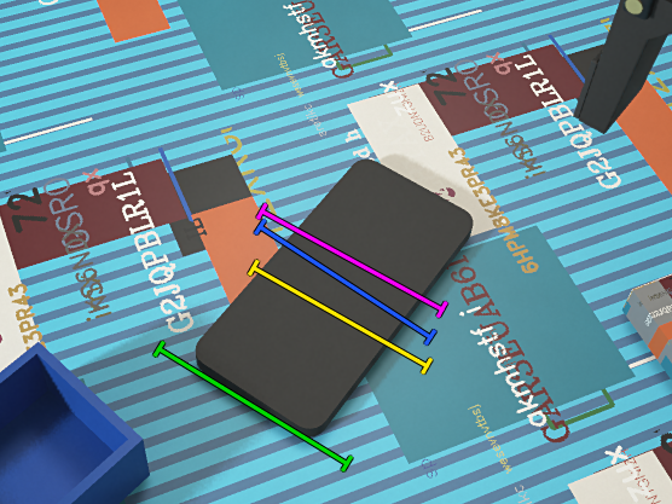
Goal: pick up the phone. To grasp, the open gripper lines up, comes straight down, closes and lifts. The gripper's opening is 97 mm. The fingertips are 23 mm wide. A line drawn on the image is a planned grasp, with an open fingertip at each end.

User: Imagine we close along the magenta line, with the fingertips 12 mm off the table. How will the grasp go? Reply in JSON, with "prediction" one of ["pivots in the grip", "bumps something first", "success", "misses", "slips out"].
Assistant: {"prediction": "misses"}
